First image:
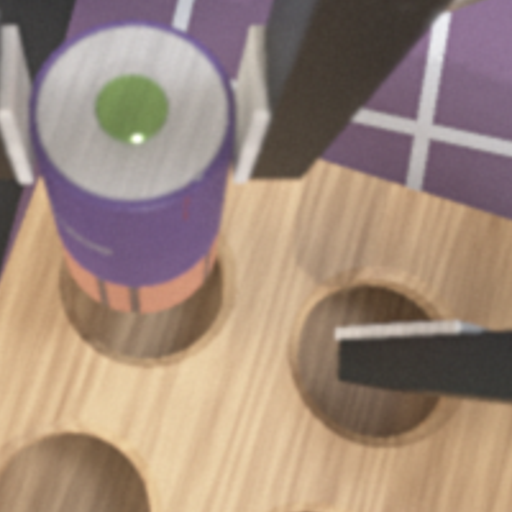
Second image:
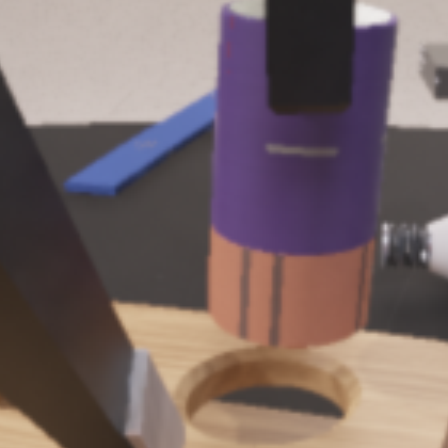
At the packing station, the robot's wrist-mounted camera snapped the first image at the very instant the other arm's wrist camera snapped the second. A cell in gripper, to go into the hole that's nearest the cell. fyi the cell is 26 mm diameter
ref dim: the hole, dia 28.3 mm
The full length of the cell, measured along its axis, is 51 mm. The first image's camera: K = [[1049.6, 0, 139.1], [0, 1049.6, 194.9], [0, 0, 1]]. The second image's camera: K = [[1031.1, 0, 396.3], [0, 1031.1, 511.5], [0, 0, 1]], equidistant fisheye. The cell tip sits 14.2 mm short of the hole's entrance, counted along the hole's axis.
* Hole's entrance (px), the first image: (148, 278)
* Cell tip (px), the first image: (140, 238)
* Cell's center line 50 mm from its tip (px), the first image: (131, 110)
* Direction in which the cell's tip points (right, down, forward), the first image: [0.02, 0.35, 0.94]
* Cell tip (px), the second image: (288, 313)
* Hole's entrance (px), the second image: (267, 391)
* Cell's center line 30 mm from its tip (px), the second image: (300, 137)
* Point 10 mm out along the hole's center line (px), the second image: (265, 340)
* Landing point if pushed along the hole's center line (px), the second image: (290, 386)
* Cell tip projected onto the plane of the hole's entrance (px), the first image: (139, 257)

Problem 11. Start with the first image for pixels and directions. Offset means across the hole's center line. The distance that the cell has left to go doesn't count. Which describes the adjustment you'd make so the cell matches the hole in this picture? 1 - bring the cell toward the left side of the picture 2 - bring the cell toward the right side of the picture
2

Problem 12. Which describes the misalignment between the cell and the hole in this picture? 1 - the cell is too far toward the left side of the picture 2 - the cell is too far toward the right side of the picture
1

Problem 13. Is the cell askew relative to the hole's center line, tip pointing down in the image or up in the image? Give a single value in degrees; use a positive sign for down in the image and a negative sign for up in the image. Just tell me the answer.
4

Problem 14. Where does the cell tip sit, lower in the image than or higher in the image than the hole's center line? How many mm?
Higher, 4 mm

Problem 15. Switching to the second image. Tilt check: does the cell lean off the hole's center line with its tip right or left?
Left
